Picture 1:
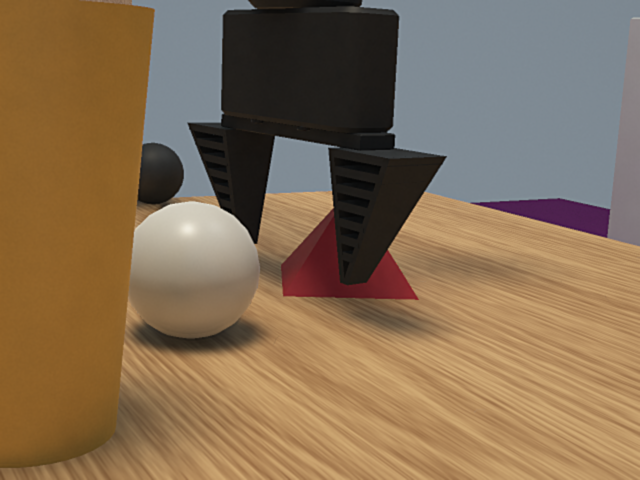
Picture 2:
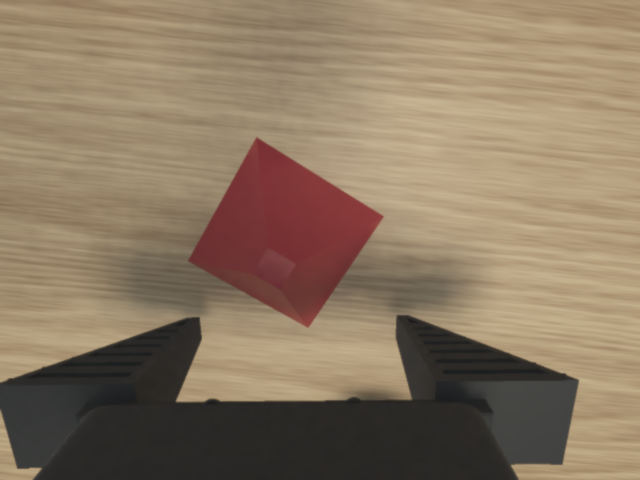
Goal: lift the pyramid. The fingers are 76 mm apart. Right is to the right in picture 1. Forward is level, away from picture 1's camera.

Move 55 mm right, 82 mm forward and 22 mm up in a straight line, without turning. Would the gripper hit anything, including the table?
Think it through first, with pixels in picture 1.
Path of the gripper's tip: (295, 261) to (408, 188)
Height above the table: 13 mm to 35 mm
Nothing is in the way.
Answer: No.
